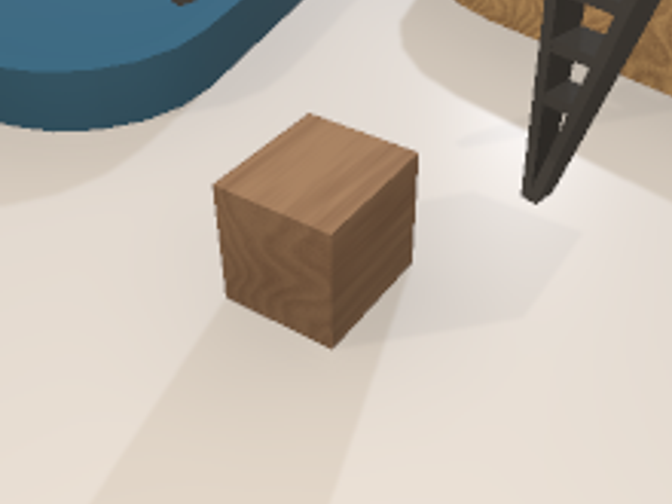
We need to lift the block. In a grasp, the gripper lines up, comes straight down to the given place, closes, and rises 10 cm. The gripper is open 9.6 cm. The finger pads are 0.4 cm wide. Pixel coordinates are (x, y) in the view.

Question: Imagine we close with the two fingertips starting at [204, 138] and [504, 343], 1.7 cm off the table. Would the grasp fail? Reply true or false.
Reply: false
